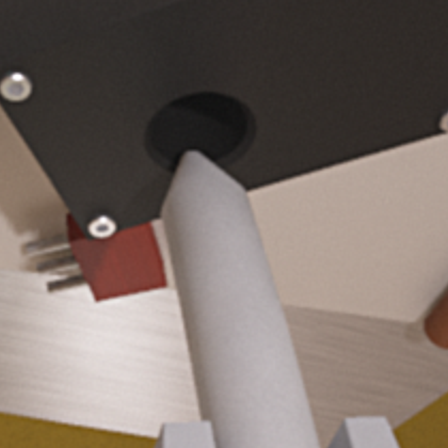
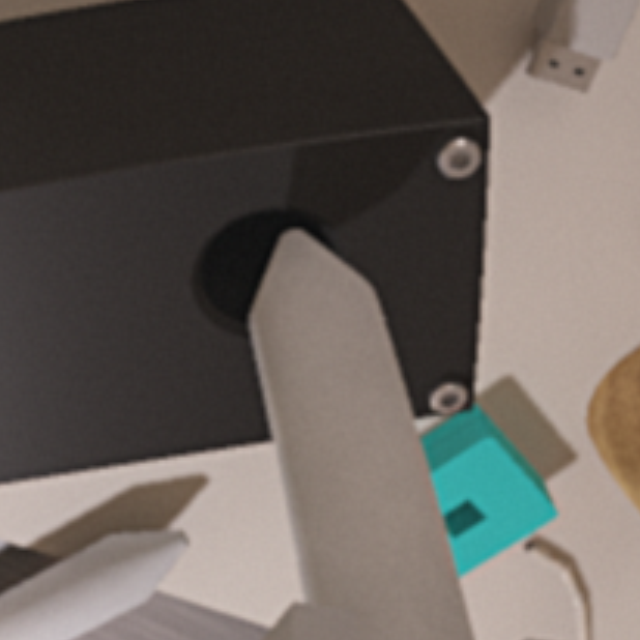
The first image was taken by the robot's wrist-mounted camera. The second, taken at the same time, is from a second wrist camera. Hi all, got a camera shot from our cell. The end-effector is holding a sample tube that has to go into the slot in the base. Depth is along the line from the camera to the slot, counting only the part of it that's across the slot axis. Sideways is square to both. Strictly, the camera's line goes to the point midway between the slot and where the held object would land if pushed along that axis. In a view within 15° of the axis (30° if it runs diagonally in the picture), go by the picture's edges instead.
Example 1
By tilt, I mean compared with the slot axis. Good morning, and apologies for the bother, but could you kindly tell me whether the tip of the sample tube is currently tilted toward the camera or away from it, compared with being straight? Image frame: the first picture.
Away
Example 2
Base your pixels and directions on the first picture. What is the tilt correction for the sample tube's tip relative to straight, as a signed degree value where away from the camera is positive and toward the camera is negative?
-5°
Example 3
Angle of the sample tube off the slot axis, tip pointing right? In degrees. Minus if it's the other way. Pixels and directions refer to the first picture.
-2
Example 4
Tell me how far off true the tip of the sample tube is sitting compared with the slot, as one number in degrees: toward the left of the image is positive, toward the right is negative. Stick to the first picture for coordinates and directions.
2°
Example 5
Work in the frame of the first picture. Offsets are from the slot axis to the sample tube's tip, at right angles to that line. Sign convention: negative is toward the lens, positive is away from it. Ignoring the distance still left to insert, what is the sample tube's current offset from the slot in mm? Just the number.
6
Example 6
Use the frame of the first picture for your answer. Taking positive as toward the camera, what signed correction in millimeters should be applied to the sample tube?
+6 mm
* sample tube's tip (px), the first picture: [191, 159]
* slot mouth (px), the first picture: [200, 135]
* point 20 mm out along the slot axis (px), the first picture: [217, 203]
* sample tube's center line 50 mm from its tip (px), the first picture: [236, 334]
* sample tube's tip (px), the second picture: [293, 242]
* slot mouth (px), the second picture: [270, 275]
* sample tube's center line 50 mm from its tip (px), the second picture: [359, 496]
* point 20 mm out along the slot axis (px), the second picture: [297, 355]
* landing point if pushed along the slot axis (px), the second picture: [293, 240]
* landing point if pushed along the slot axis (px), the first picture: [191, 158]
